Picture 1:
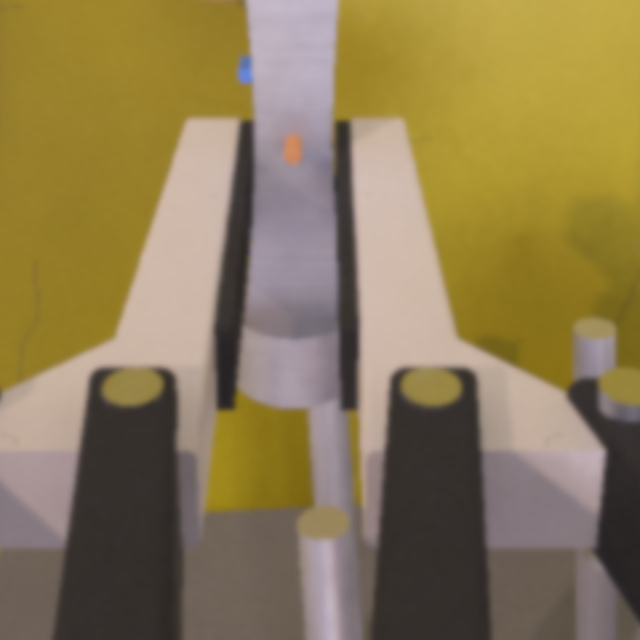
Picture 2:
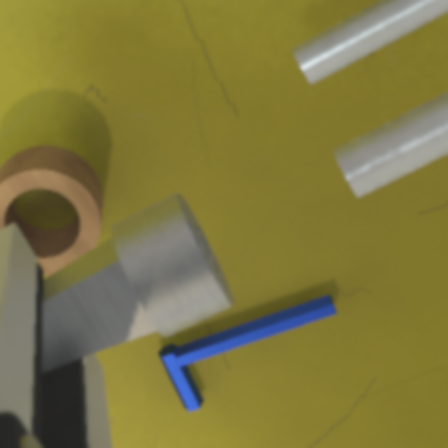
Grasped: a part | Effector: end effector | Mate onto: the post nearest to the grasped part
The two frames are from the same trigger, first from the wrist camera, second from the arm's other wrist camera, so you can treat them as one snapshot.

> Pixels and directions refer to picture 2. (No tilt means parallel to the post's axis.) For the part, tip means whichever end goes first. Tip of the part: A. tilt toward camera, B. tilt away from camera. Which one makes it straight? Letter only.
A
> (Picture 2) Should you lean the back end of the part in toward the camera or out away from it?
away
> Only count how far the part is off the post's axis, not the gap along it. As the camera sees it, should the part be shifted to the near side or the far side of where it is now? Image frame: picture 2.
the near side
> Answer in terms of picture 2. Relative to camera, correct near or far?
Near
